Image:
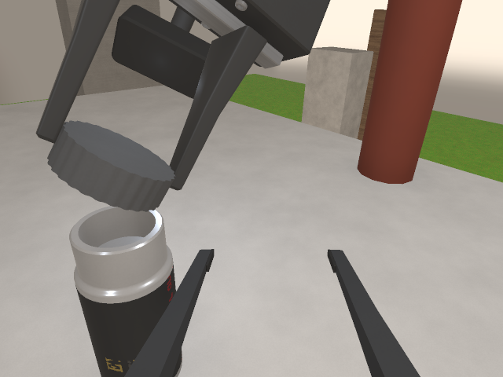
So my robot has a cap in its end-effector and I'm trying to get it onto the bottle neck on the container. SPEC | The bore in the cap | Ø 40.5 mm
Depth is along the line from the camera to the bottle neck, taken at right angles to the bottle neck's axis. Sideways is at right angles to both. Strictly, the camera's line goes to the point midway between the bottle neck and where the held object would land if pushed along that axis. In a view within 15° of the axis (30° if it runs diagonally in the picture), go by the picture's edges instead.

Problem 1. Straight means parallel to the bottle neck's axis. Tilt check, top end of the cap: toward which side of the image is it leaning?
Right
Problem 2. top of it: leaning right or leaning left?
right
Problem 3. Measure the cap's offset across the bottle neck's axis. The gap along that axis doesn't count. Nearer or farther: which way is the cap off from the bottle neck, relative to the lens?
Nearer
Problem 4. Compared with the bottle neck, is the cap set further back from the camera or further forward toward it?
Further forward
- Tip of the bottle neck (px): [118, 225]
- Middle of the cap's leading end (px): [108, 180]
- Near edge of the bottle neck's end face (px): [122, 250]
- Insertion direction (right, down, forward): [-0.03, 0.88, 0.47]
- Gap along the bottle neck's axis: 25 mm
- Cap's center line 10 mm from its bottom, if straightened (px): [104, 156]
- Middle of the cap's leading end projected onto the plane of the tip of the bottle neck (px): [117, 232]
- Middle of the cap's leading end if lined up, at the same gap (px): [108, 174]
